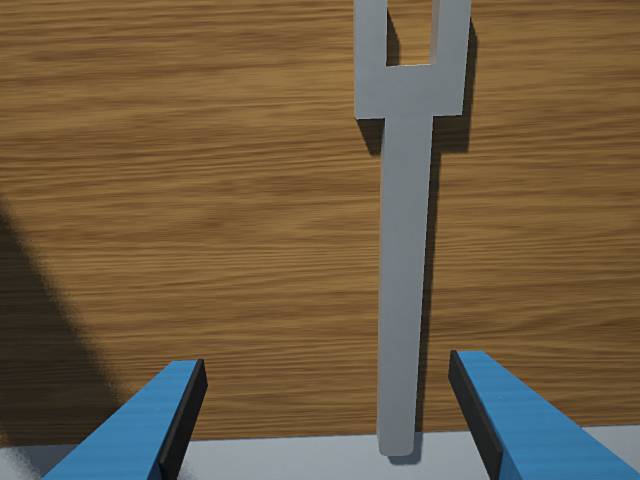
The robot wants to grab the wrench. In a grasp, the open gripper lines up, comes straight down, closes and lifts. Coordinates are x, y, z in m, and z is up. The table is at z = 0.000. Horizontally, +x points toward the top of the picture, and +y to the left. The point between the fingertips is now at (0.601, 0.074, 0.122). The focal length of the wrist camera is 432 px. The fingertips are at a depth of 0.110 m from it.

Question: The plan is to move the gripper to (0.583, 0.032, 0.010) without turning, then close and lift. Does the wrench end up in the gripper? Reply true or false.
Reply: true
